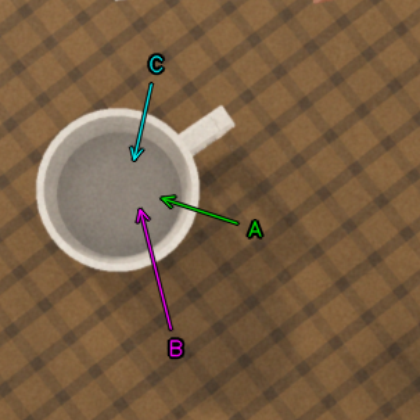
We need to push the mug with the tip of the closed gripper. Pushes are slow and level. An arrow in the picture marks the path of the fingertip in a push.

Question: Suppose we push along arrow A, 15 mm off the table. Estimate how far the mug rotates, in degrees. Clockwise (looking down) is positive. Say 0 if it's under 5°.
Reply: 0

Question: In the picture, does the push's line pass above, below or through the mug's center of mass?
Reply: Through it

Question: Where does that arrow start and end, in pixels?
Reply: From [237, 223] to [162, 198]
